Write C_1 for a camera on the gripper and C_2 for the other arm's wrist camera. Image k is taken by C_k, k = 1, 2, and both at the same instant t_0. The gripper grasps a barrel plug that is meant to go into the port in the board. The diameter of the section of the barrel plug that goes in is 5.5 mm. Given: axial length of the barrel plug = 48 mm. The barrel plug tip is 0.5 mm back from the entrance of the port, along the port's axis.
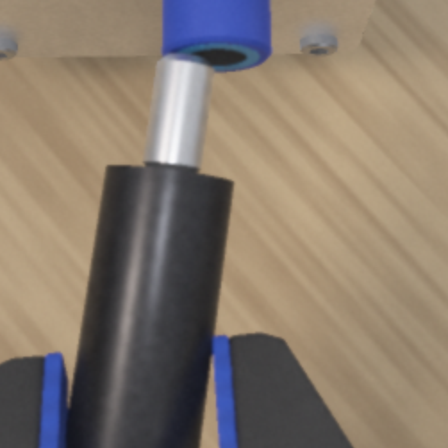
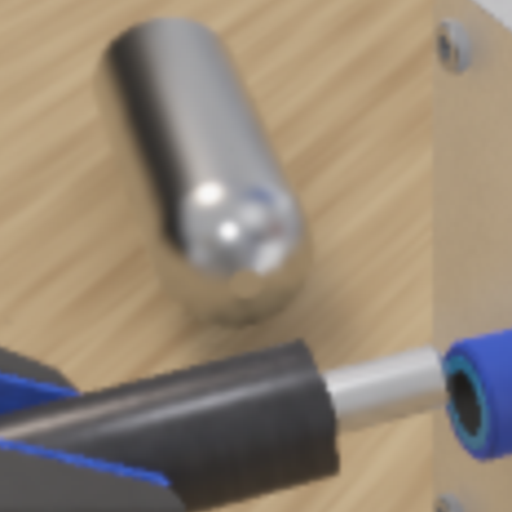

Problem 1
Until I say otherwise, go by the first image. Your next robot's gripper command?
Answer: Tilt the barrel plug's rear end 8° to the right and 7° toward the viewer, pivoting on its tip. Shift the barrel plug 3 mm to the right and 1 mm away from the viewer. Then slide it straight in.
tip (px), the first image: (187, 58)
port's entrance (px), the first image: (217, 57)
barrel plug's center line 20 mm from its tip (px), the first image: (156, 273)
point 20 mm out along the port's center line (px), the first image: (219, 268)
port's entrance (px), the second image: (466, 402)
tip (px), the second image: (446, 373)
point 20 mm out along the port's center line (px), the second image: (237, 458)
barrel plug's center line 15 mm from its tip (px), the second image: (270, 420)
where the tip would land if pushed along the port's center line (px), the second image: (452, 372)
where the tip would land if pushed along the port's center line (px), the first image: (187, 53)

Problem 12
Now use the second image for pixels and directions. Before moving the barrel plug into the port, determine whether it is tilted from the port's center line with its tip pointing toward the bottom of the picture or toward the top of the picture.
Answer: up

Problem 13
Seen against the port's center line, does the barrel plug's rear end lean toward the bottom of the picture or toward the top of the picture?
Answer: down
